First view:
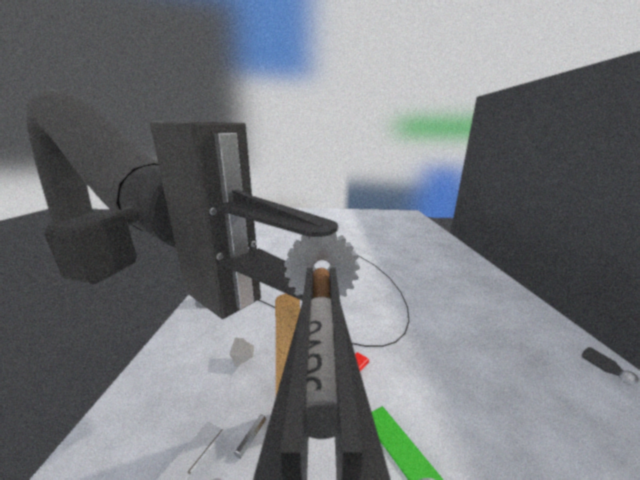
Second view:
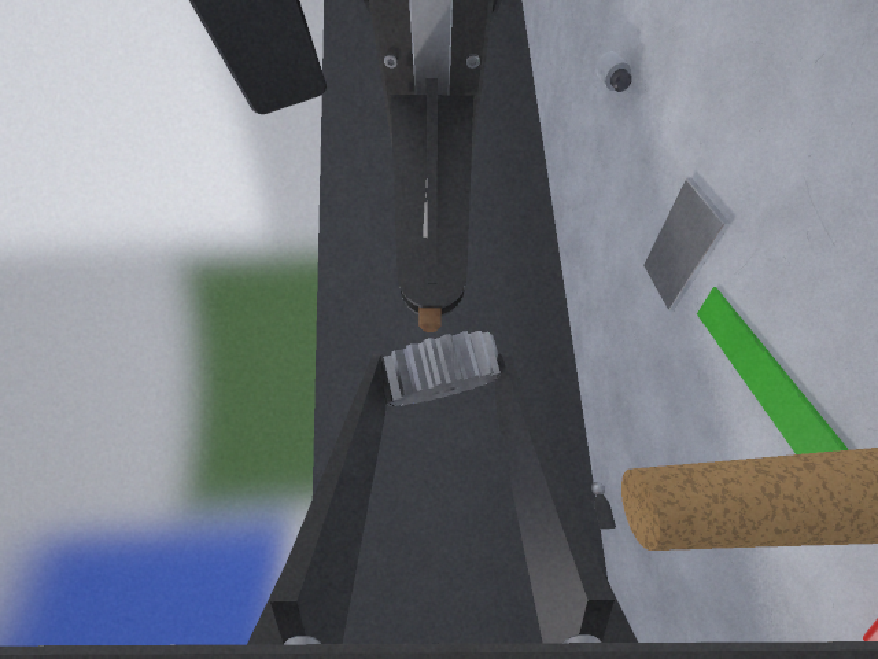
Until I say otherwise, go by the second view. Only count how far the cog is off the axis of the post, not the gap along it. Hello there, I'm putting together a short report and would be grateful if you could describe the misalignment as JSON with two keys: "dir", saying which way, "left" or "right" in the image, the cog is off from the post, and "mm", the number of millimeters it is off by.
{"dir": "right", "mm": 2.0}

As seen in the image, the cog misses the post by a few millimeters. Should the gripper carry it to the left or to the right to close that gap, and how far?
To the left, 2.0 mm

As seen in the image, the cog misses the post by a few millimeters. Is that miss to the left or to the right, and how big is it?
To the right, 2.0 mm

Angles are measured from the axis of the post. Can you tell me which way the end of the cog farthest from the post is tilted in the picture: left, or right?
Right

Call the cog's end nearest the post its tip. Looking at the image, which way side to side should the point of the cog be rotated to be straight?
Right

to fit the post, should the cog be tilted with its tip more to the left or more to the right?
right
